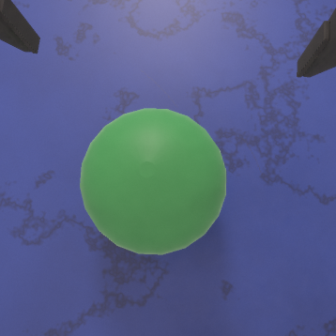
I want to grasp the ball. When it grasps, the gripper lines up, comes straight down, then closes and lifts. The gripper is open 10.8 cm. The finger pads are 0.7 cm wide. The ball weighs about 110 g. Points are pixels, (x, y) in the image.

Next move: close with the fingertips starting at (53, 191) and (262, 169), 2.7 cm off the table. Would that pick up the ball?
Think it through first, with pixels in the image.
Way in: clear.
The fingers overlap it by 4.3 cm from their tips.
Width at the pads: 7.0 cm
Once gripped, the pads press on it head-on.
Weight: about 110 g
Center of mass: (154, 180), 0.1 cm horizontally from the middle of where it's gripped
The pads can hold that.
Answer: Yes
